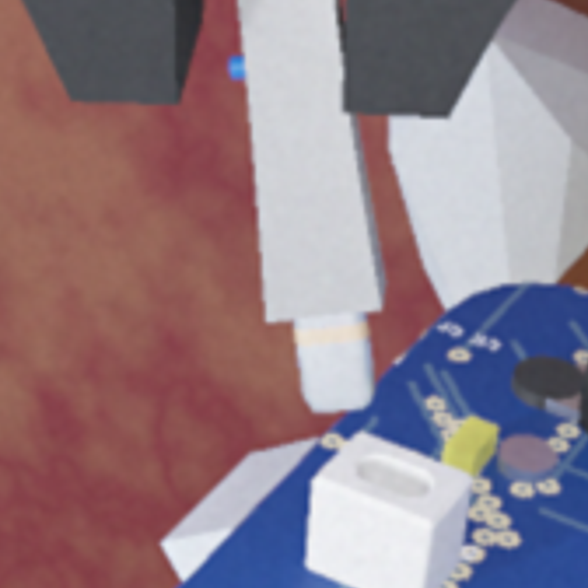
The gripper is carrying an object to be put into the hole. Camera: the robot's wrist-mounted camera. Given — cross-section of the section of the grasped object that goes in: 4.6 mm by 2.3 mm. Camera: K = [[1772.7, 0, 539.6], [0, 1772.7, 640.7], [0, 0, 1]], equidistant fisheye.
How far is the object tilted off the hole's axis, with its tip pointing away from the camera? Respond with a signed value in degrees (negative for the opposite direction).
-17.9
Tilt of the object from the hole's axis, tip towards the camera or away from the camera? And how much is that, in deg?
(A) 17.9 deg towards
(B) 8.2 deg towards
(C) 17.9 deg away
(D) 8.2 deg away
A
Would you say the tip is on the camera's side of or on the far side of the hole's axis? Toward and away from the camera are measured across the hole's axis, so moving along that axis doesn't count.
camera's side
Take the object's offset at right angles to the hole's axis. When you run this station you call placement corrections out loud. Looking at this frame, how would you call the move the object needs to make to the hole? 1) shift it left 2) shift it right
2
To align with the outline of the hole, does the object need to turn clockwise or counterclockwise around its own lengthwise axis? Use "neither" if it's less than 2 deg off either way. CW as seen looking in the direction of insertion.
clockwise
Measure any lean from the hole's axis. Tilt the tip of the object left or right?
Left
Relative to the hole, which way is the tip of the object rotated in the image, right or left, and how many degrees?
Right, 12.9 degrees
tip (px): (341, 405)
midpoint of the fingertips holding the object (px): (269, 66)
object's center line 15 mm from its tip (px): (312, 176)
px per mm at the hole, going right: 14.7
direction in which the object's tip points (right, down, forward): [0.09, 0.90, 0.43]
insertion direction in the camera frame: [-0.15, 0.72, 0.68]
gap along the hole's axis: 7.6 mm
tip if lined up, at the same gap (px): (405, 384)
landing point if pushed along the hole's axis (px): (332, 497)
